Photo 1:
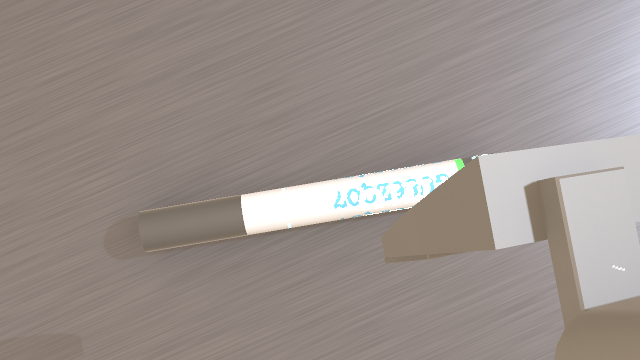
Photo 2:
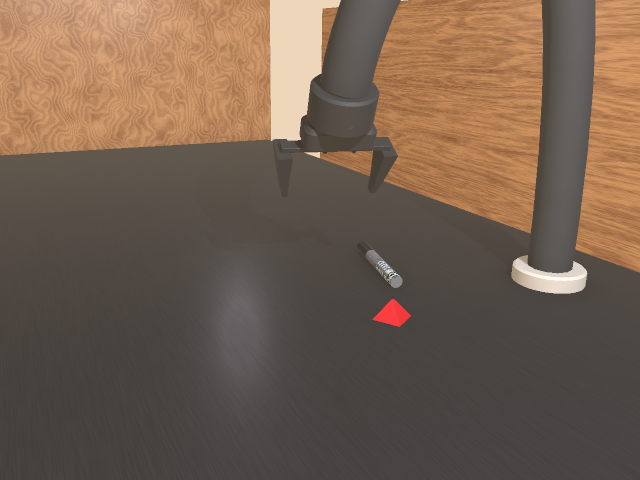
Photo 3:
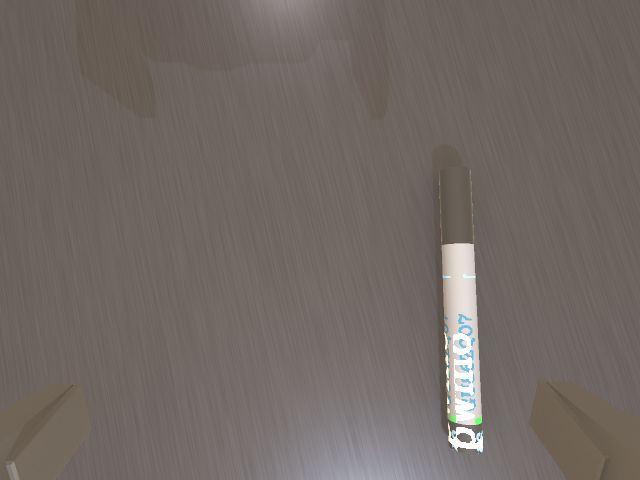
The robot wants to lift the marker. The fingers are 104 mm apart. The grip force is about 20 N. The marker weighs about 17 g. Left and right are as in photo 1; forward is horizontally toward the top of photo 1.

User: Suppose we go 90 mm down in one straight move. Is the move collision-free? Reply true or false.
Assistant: true
